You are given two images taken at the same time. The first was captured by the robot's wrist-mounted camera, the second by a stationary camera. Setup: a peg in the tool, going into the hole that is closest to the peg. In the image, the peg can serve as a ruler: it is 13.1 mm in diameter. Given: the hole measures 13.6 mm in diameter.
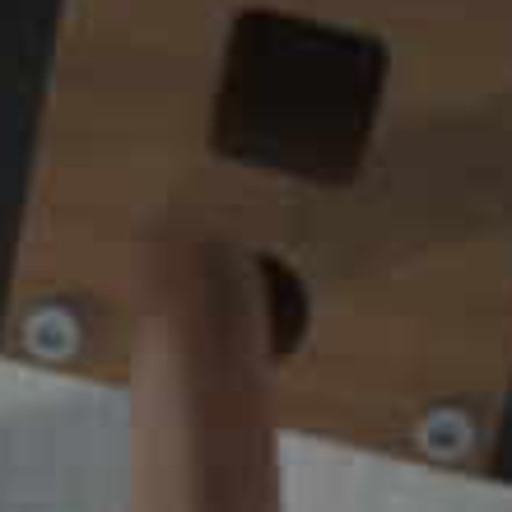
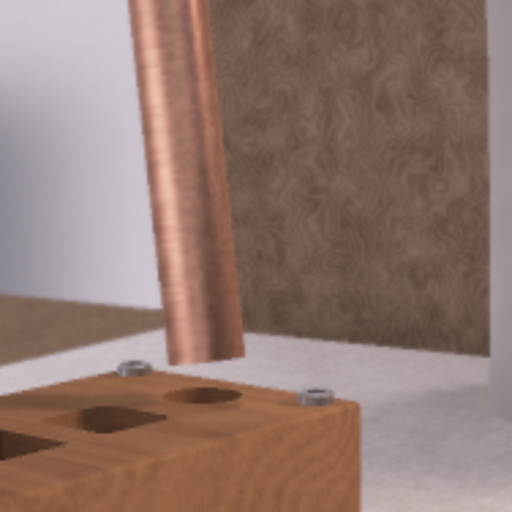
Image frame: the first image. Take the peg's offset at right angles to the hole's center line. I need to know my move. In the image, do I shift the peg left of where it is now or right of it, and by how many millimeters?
Right of it, 5 mm
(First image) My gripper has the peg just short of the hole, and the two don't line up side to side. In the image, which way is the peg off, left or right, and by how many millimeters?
Left, 5 mm
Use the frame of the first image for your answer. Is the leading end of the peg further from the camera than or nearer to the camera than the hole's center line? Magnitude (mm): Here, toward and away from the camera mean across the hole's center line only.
3 mm nearer
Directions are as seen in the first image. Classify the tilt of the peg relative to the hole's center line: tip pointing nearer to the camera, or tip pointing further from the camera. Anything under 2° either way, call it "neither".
neither
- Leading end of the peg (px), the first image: (200, 292)
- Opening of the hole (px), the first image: (245, 310)
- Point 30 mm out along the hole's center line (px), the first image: (207, 436)
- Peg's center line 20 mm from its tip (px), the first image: (201, 386)
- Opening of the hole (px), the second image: (202, 395)
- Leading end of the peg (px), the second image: (206, 360)
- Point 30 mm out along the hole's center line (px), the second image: (199, 222)
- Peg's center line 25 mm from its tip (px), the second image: (190, 212)
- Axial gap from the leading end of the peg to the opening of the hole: 7 mm
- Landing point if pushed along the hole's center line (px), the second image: (207, 402)
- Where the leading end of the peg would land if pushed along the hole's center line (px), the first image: (210, 266)
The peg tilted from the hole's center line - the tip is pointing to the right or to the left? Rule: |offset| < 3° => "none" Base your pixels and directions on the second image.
Right
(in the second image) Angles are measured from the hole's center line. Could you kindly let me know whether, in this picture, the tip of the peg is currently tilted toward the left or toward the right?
The tip is tilted toward the right.
